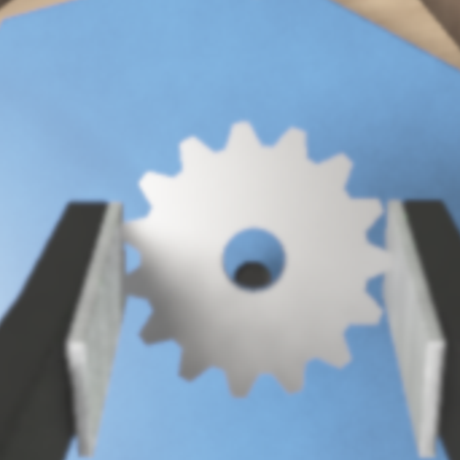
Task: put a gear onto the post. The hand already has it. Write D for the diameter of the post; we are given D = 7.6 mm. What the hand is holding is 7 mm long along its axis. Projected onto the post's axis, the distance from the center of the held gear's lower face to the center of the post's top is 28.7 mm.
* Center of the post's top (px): (252,280)
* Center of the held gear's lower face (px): (254,257)
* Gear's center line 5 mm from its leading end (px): (254,259)
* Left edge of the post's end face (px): (238,280)
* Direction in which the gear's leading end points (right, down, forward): [0.01, 0.03, 1.00]
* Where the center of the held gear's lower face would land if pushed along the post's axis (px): (252,258)

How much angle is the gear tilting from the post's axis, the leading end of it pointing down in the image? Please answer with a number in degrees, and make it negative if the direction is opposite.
-3.3

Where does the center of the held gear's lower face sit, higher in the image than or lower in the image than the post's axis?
Higher

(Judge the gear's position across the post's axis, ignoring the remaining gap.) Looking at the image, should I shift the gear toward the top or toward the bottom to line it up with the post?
Shift it toward the bottom of the image.

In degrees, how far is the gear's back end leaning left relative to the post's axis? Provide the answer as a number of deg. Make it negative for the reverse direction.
+0.8

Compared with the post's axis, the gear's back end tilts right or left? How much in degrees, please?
Left, 0.8°
